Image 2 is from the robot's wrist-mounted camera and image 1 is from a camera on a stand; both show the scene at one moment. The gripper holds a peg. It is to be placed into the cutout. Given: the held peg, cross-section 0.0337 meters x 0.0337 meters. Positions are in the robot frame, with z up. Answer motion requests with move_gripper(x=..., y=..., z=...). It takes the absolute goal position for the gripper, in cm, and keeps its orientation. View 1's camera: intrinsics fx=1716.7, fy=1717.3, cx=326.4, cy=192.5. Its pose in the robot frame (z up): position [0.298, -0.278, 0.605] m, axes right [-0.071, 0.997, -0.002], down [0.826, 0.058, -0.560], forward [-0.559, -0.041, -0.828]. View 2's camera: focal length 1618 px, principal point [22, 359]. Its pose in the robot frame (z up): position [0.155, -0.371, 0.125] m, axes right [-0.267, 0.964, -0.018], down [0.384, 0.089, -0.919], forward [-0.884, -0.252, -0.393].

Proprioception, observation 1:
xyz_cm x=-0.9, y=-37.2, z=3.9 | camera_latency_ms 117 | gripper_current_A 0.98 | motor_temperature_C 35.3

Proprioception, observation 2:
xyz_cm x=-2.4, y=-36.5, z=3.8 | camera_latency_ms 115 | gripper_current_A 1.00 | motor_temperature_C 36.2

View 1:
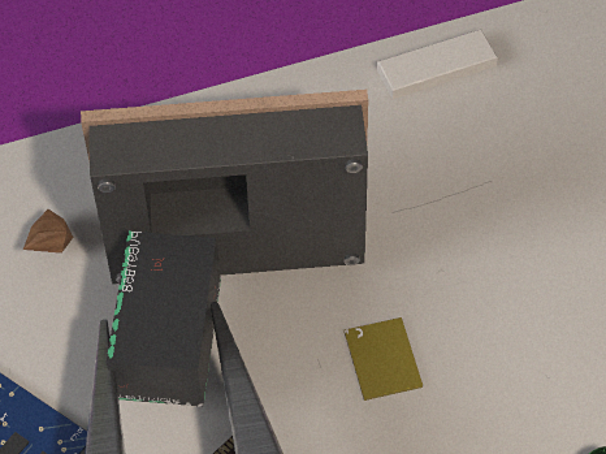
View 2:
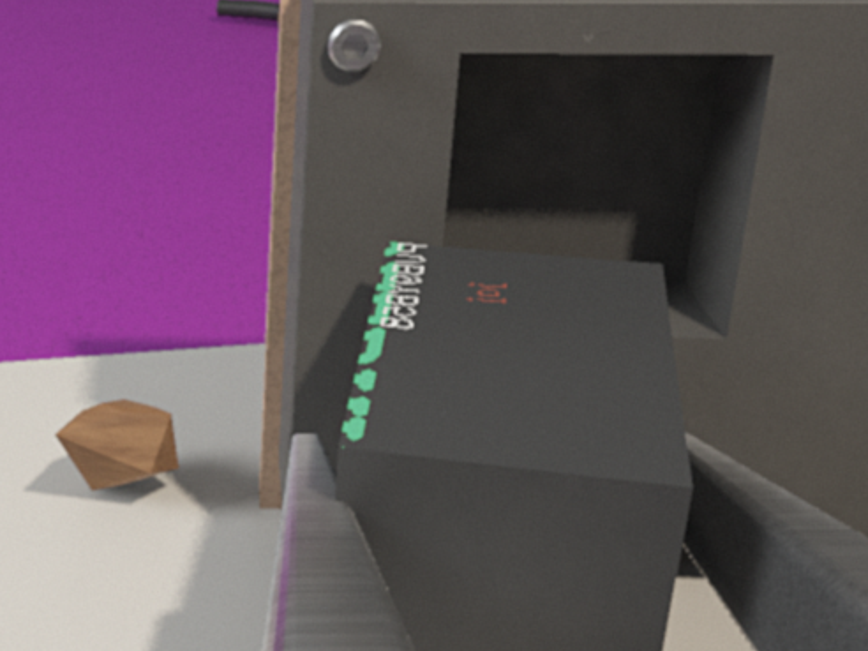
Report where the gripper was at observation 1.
x=-0.9, y=-37.2, z=3.9

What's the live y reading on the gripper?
-36.5 cm

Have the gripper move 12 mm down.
move_gripper(x=-2.4, y=-36.5, z=2.6)

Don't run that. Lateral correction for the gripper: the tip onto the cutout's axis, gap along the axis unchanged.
move_gripper(x=-2.6, y=-35.5, z=5.9)
